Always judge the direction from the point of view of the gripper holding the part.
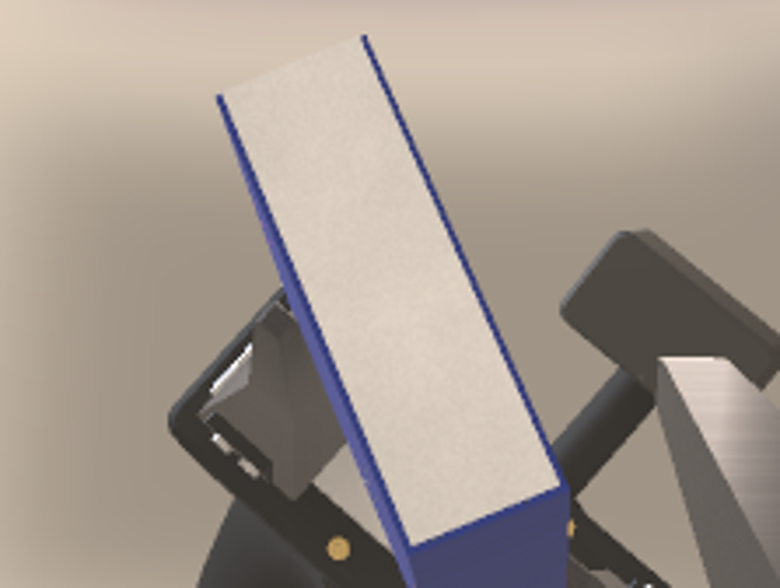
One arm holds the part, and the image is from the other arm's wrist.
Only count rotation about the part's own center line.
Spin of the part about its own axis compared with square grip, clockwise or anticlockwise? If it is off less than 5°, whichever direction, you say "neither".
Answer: anticlockwise

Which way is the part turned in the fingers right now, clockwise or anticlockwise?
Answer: anticlockwise
